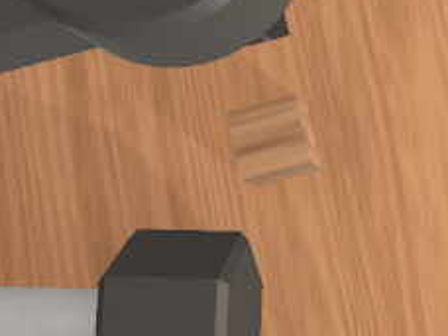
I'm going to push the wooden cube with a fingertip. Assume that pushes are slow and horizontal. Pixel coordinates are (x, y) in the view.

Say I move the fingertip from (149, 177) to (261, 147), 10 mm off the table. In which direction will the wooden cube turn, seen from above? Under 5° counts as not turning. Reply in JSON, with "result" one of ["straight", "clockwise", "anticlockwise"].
{"result": "straight"}
